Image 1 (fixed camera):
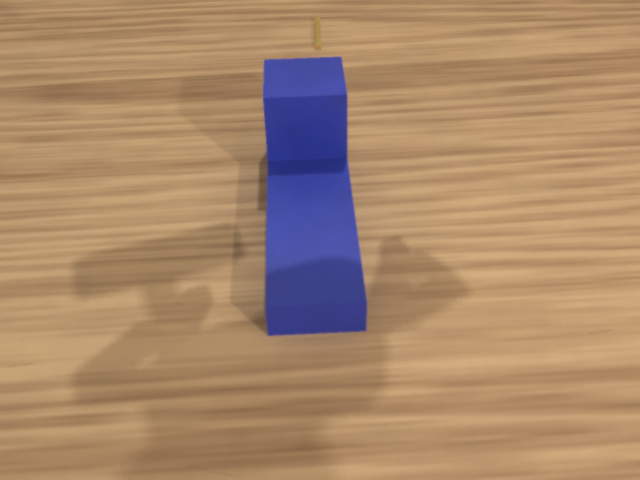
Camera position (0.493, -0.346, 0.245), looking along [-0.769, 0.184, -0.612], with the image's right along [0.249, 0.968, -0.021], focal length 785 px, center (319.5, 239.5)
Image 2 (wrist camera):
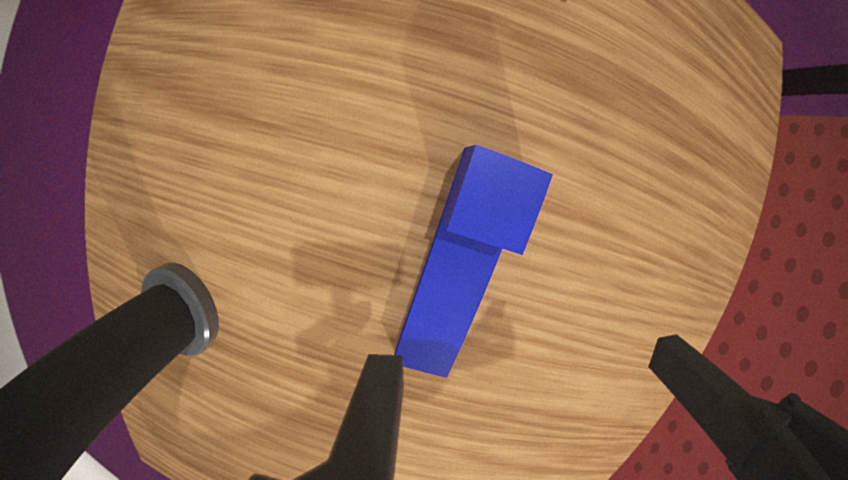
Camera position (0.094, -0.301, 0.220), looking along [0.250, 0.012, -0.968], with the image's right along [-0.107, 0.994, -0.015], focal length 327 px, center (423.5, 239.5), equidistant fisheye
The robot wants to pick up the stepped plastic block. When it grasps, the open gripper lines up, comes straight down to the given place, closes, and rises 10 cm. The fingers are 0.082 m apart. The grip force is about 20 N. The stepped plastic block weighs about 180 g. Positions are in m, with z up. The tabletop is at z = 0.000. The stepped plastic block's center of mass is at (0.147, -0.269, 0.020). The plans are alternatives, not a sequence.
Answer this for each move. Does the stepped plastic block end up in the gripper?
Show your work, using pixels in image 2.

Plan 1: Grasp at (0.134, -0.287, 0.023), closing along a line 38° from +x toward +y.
Open fingertips: (408, 168) and (476, 278)
Their height above the table: 0.023 m
Way in: clear.
The fingers overlap it by 0.033 m from their tips.
They only catch its edge, so the first finger pushes it aside.
Answer: No

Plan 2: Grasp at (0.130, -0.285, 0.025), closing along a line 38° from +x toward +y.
Open fingertips: (412, 162) and (481, 273)
Their height above the table: 0.025 m
Way in: clear.
The fingers overlap it by 0.031 m from their tips.
They meet a corner or a slope.
That's too steep for friction to hold.
Answer: No
